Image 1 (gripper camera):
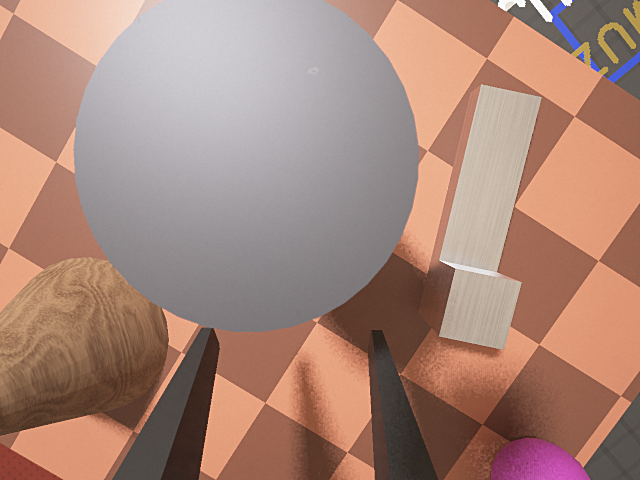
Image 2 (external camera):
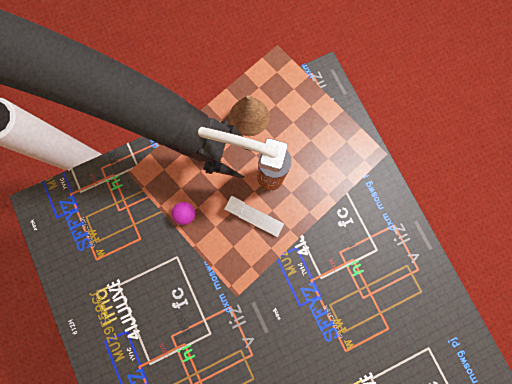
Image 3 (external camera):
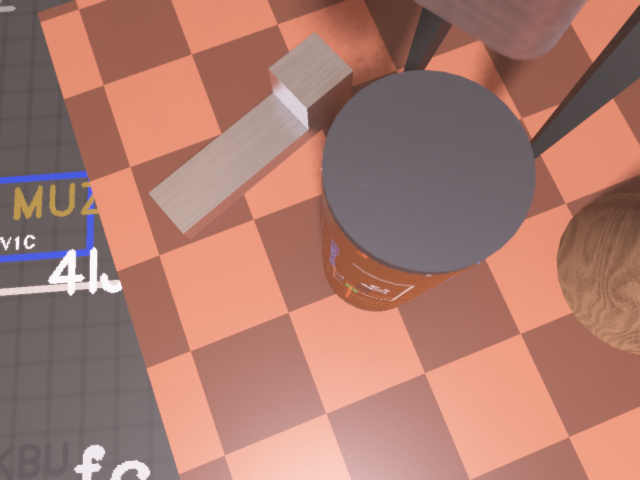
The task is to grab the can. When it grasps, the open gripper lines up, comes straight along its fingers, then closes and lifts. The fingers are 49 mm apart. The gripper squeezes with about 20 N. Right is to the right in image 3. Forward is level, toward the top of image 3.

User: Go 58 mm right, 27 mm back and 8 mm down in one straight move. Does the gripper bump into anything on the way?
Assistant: No
